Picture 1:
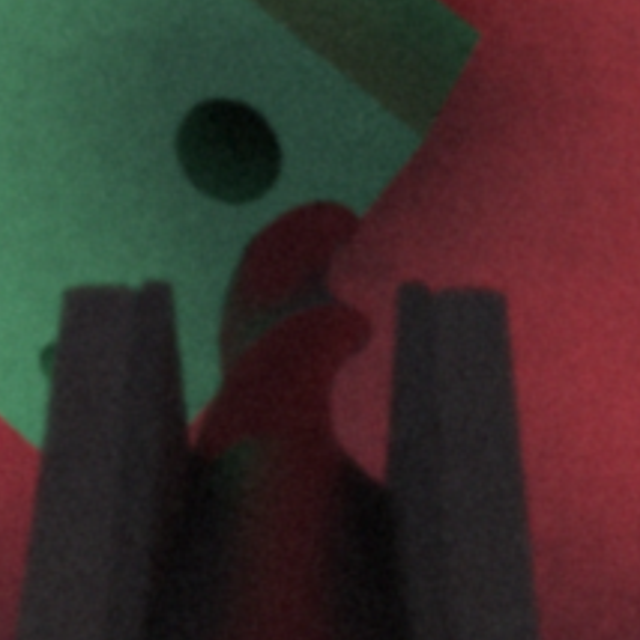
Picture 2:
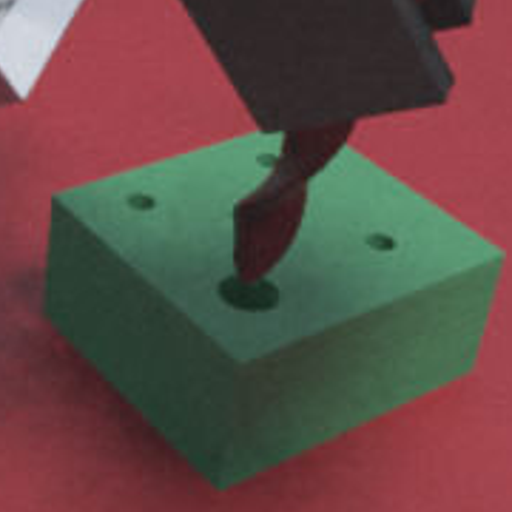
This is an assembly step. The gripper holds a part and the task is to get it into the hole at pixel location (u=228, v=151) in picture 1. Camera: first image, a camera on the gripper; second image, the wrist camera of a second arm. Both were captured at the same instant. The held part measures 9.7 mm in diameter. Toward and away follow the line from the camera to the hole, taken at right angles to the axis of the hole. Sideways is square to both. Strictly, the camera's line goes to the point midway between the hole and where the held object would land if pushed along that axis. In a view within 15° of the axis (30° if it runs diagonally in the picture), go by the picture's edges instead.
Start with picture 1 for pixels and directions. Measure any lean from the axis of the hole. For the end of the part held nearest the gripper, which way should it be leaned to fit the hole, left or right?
left

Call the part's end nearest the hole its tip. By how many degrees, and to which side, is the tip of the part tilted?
6.2° to the left

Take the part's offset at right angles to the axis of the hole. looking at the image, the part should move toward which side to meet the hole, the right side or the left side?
the left side

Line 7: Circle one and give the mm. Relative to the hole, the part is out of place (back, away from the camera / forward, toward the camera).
Forward, toward the camera, 6.6 mm

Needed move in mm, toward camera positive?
-6.6 mm

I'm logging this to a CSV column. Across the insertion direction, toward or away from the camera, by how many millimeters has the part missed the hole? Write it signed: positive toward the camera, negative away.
6.6

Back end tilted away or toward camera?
toward

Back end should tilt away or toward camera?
away

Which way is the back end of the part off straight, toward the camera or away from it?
Toward the camera, by 20.3°.
